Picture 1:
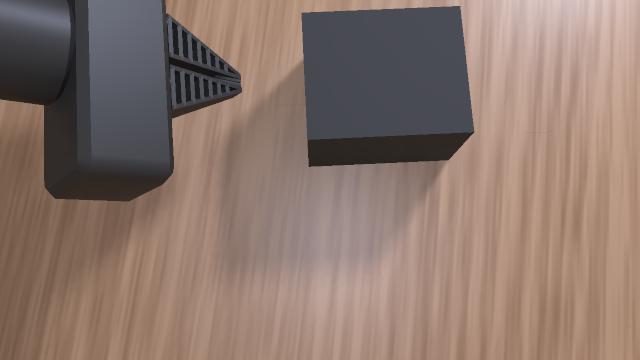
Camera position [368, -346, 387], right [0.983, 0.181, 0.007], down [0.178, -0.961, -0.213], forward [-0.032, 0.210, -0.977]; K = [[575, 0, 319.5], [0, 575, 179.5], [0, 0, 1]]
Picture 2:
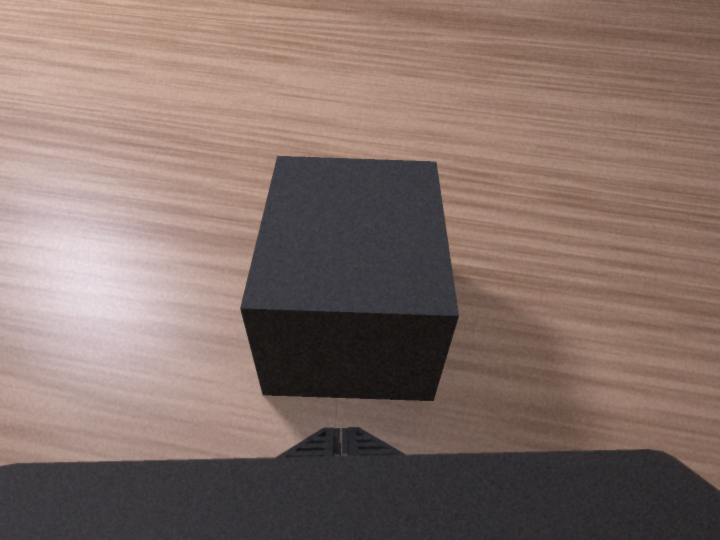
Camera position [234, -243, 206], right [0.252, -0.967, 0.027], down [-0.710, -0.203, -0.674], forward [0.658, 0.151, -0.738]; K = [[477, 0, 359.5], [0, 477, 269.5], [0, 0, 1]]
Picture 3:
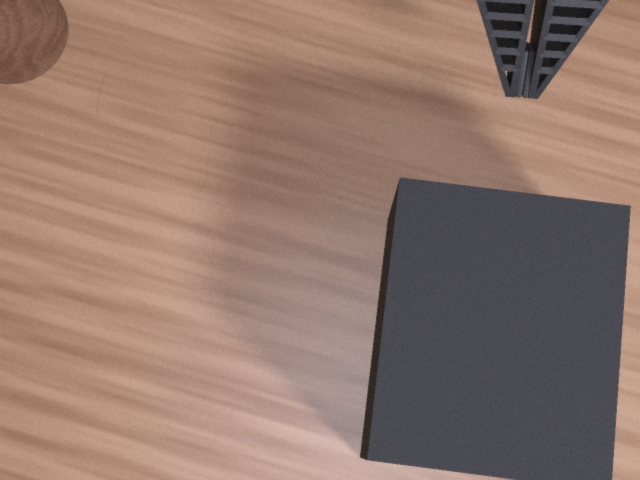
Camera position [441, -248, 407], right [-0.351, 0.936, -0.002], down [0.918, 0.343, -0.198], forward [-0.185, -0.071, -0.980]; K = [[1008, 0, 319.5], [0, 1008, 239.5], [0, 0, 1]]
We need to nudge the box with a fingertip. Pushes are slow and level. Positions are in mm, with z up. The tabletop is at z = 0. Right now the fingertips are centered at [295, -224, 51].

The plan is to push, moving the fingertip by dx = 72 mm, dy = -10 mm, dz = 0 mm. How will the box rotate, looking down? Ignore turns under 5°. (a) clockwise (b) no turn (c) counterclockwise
c

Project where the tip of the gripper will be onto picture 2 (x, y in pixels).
[410, 289]

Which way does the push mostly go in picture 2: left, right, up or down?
up

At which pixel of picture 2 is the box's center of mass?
[352, 274]

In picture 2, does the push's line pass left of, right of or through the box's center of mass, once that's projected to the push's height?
Right of it
